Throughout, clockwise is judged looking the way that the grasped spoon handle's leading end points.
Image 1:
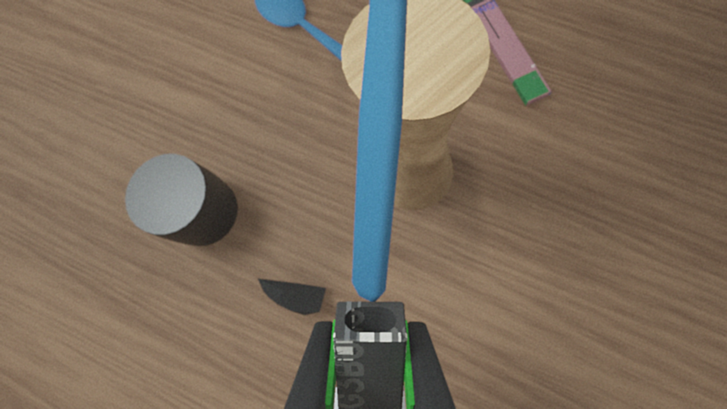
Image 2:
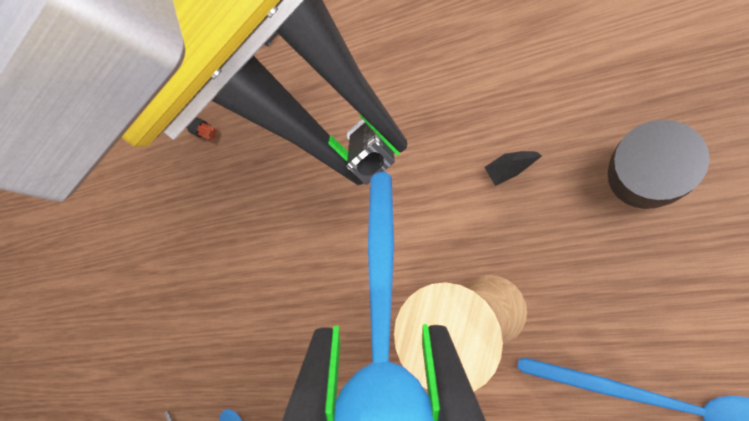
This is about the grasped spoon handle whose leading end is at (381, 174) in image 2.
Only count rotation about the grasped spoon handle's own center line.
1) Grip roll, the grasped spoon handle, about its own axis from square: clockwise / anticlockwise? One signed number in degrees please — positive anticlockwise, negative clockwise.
9
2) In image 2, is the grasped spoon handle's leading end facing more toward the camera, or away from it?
away
